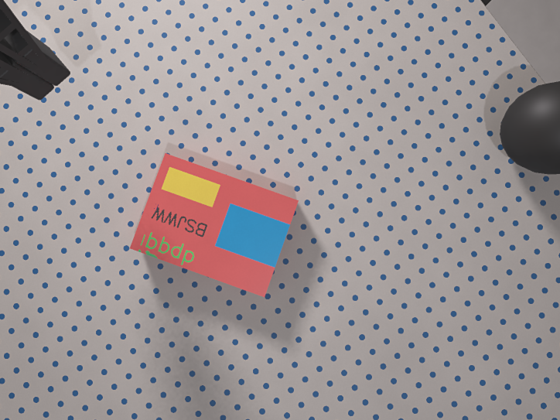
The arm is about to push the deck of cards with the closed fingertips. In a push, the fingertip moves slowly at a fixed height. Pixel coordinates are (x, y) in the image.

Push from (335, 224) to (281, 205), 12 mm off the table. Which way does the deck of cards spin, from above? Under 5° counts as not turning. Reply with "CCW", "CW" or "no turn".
CCW
